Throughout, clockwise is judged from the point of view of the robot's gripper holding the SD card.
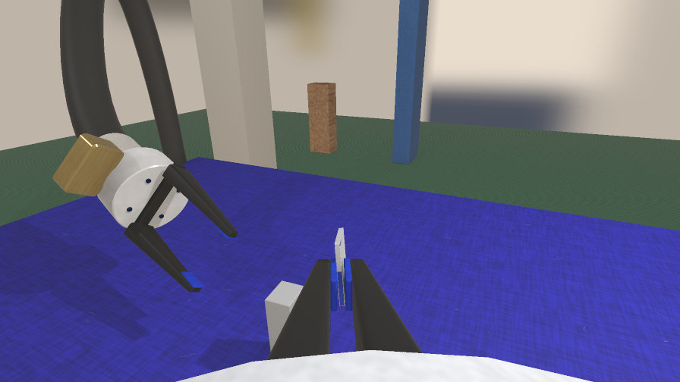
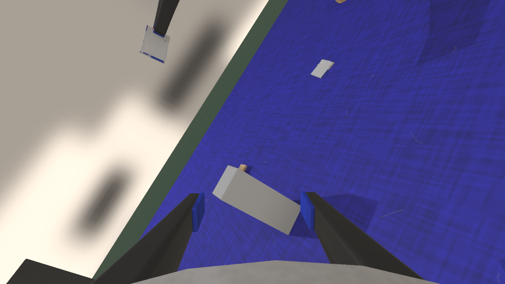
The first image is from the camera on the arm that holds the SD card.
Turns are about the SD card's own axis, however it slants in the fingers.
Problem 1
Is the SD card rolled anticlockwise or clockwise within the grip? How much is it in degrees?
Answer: anticlockwise, 4.2°

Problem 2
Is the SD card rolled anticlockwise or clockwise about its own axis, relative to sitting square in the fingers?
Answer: anticlockwise
